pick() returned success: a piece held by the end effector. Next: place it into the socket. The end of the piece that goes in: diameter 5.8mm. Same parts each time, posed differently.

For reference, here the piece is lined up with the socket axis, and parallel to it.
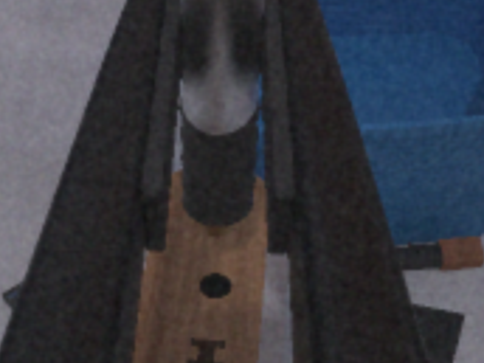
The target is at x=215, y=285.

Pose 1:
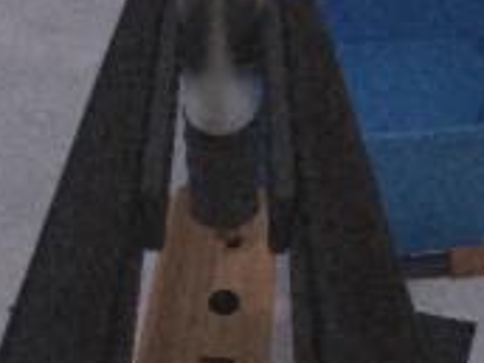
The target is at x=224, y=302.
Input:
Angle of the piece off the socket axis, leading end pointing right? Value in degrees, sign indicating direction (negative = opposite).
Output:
1
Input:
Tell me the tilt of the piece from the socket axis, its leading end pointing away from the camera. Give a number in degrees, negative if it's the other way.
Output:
-1
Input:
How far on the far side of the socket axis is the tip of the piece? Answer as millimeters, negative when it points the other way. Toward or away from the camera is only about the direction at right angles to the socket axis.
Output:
2.8

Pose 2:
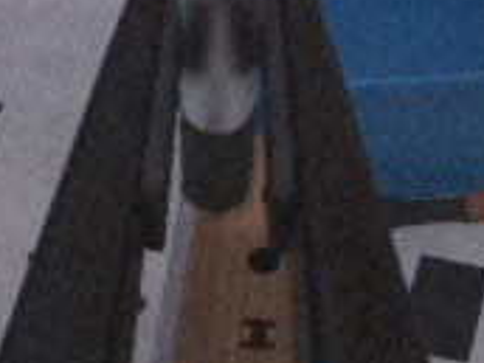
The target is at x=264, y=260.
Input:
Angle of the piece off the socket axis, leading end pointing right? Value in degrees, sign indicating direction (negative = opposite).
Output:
-1
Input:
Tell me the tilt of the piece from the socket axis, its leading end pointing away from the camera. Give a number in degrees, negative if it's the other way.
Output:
0
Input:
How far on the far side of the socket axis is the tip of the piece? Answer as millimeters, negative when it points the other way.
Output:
3.6

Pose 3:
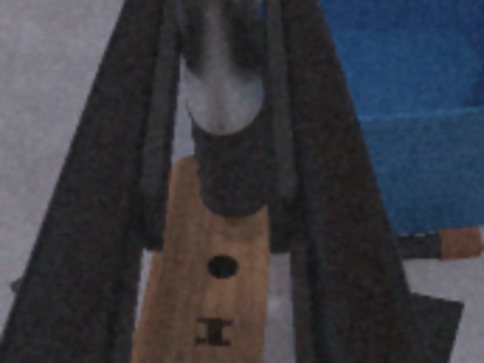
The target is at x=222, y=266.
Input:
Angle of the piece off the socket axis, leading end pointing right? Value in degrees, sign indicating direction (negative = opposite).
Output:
4
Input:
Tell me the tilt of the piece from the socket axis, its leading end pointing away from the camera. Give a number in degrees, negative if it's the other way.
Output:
3
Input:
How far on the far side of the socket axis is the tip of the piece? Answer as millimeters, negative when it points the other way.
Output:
-3.2

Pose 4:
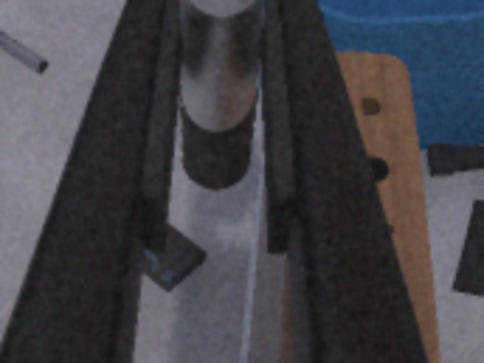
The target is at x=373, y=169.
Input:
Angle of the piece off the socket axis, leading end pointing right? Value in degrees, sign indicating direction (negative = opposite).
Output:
-2
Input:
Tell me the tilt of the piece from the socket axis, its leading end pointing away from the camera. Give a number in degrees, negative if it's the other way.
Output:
7
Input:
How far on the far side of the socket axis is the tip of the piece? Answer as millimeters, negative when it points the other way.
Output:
-7.0

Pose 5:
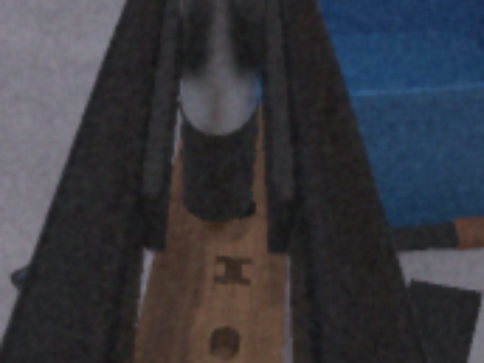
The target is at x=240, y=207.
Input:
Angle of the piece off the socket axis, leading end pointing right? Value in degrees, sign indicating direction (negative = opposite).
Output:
0
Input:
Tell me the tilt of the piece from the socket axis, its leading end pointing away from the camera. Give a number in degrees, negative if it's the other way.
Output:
6
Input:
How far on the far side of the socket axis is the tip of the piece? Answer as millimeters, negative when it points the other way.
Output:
-9.9

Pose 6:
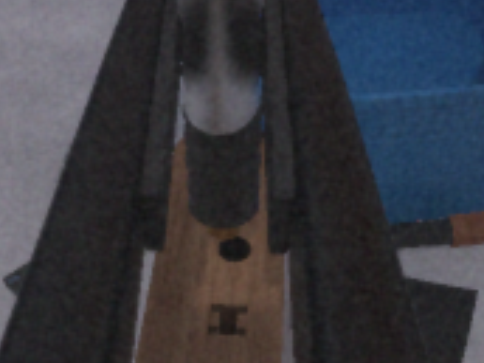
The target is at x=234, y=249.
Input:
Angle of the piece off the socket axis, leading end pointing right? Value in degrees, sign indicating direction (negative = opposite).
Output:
2
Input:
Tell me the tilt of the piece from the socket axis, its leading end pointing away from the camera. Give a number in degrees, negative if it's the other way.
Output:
-1
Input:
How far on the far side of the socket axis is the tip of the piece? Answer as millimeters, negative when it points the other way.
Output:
-2.8
